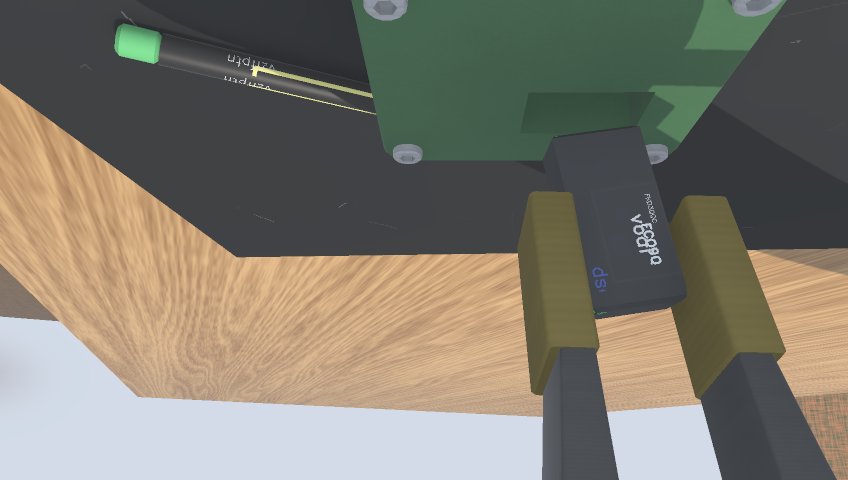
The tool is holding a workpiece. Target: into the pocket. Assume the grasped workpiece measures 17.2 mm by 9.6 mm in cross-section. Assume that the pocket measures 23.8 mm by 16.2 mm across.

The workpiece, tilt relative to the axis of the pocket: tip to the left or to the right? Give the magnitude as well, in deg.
left, 9 degrees

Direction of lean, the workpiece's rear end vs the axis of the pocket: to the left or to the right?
right

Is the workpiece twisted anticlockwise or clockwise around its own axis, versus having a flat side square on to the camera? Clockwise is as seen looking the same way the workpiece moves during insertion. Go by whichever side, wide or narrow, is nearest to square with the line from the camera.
clockwise

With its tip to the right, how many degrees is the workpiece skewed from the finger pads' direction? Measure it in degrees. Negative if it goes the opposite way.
-10

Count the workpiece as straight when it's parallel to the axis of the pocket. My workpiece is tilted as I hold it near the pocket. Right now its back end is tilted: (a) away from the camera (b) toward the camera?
a

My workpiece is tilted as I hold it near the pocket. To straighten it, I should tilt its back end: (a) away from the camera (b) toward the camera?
b

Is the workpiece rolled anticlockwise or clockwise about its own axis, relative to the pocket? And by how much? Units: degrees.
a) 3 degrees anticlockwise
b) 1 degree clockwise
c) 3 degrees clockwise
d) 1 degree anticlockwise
c

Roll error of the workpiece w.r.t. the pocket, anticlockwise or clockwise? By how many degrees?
clockwise, 3 degrees
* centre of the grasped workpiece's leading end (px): (588, 140)
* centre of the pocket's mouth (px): (583, 114)
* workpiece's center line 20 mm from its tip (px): (613, 234)
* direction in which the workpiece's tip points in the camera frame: [-0.15, -0.94, 0.31]
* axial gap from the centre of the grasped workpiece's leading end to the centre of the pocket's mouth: 6 mm
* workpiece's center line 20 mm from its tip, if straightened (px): (595, 234)
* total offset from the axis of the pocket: 1 mm
